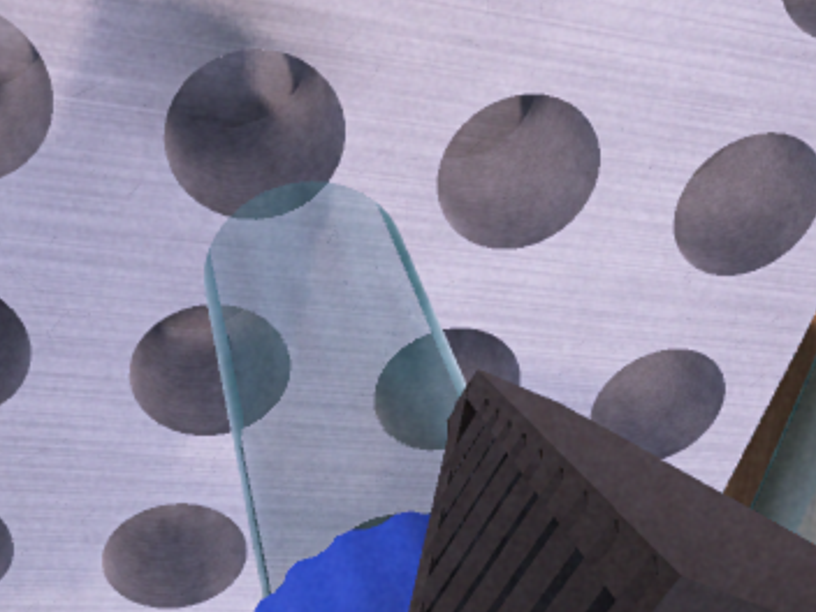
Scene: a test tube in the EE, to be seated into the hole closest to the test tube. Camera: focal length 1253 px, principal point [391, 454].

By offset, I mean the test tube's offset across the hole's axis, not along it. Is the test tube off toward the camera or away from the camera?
away from the camera
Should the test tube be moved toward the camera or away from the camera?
toward the camera
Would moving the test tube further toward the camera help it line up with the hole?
Yes
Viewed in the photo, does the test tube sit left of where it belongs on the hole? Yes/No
No
